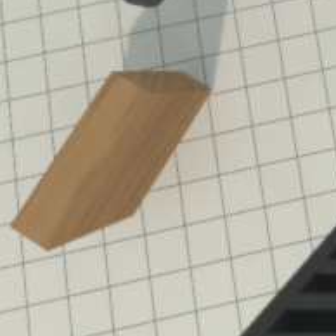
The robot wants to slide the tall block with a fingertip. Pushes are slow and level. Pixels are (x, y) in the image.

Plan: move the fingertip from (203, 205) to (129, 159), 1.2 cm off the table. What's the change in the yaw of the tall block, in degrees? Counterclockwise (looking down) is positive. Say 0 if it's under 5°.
-34

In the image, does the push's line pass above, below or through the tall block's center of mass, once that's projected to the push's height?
Below it

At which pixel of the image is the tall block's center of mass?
(123, 149)
